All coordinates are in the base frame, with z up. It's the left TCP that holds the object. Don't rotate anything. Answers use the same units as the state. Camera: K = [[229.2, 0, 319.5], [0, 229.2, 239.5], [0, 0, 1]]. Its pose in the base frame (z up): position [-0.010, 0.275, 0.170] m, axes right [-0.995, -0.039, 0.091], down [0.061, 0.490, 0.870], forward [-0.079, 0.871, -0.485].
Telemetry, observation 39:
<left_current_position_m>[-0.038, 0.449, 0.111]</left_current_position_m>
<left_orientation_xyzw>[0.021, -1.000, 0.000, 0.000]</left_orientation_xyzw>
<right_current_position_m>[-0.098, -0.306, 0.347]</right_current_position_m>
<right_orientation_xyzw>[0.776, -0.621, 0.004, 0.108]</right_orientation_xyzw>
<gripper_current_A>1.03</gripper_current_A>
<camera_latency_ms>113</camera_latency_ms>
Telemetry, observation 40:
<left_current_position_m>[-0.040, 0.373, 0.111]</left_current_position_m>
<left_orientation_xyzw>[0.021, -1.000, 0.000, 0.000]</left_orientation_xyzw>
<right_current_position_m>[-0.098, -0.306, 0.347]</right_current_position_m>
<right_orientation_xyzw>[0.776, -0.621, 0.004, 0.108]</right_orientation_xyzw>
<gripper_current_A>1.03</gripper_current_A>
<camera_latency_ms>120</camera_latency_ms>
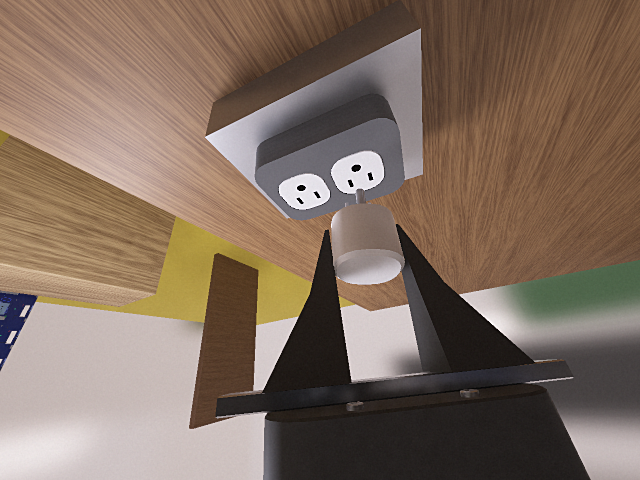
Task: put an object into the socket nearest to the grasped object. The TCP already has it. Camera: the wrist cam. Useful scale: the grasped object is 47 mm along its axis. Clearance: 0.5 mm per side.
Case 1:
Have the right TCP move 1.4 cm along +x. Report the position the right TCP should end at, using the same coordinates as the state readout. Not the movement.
[-0.084, -0.306, 0.347]

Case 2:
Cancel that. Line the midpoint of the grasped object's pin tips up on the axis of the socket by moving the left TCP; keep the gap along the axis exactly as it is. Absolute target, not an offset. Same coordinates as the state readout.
[-0.043, 0.373, 0.111]
